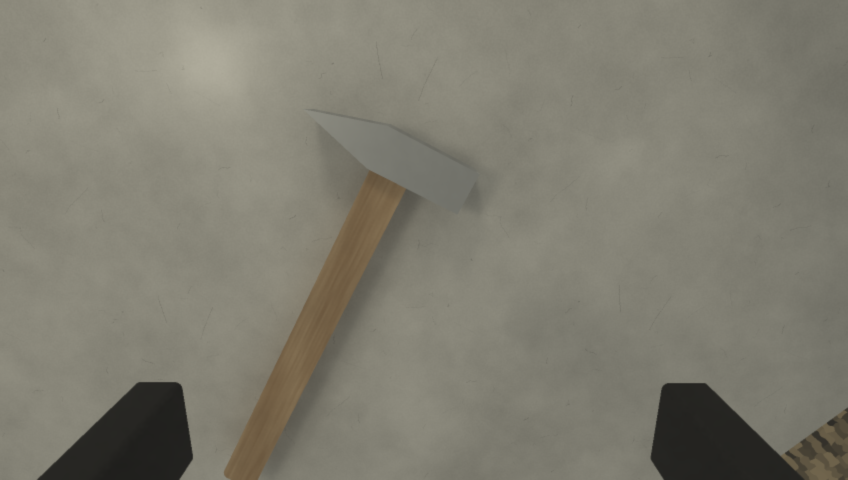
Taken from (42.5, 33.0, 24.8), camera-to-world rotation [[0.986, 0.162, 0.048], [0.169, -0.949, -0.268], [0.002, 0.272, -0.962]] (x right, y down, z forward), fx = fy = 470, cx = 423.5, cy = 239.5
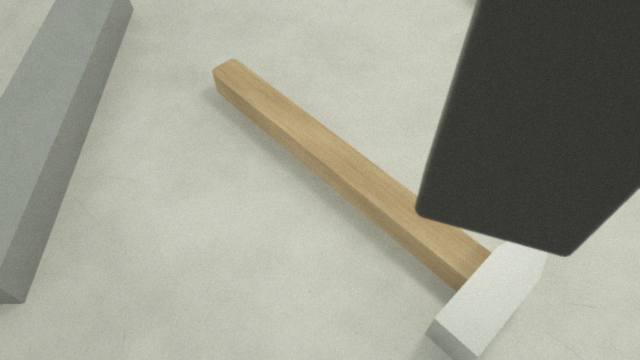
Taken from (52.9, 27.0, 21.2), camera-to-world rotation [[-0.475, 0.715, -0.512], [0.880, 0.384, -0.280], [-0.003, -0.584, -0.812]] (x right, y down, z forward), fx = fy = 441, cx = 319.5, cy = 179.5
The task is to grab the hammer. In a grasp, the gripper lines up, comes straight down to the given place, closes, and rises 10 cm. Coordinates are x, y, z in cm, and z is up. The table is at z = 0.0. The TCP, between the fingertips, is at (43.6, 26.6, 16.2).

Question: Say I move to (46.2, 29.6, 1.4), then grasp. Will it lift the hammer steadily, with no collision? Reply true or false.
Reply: false

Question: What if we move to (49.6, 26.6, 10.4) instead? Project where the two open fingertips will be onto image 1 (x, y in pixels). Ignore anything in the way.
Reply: (451, 336) and (744, 337)
